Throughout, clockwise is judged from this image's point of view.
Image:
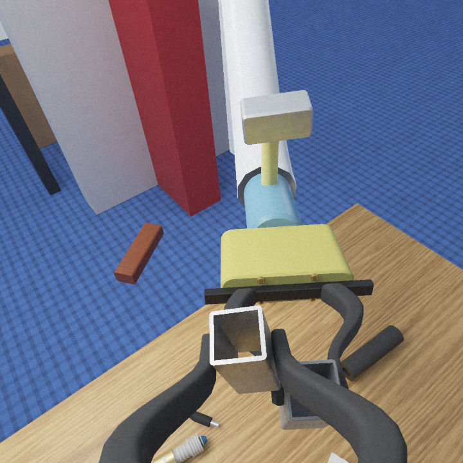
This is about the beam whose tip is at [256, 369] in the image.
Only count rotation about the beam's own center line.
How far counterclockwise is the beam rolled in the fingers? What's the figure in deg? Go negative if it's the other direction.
0
